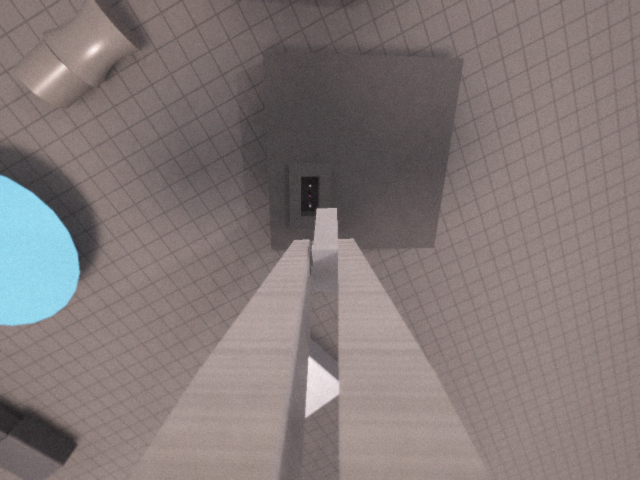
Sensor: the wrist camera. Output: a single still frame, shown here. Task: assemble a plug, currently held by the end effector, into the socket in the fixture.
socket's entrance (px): (310, 196)
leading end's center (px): (327, 226)
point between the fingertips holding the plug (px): (325, 256)
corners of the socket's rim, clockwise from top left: (300, 176), (319, 176), (319, 216), (301, 216)
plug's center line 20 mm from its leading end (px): (326, 266)
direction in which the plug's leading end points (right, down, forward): [0.04, -0.63, 0.78]

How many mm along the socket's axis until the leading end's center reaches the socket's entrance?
Hard to tell when looking along the axis: roughly 14 to 27 mm. A side view would help.
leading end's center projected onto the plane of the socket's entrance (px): (322, 212)
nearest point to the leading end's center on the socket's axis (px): (313, 208)
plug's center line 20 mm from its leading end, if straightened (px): (335, 247)

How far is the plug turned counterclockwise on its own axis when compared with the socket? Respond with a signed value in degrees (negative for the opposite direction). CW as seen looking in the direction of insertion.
5

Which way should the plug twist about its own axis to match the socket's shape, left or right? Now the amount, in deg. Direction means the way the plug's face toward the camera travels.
right, 5°

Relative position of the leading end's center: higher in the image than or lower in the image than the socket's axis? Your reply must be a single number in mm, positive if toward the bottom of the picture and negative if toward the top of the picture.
6.6

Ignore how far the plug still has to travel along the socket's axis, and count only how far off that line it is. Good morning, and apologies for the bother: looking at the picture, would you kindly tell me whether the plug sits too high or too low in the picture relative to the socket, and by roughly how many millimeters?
Too low, by 6.6 mm

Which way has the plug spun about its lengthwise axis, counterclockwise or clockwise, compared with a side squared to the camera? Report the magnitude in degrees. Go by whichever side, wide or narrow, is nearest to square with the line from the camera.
counterclockwise, 4°

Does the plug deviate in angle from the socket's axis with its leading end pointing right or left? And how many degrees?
right, 7°

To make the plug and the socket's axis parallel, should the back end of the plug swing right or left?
right

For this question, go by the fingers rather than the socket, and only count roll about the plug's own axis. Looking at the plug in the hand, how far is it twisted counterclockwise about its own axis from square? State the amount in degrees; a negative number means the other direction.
0

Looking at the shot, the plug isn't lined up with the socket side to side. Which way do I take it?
Left

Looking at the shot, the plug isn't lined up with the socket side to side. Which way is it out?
Right

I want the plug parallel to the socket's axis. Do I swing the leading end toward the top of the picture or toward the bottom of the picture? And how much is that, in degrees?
down, 19°
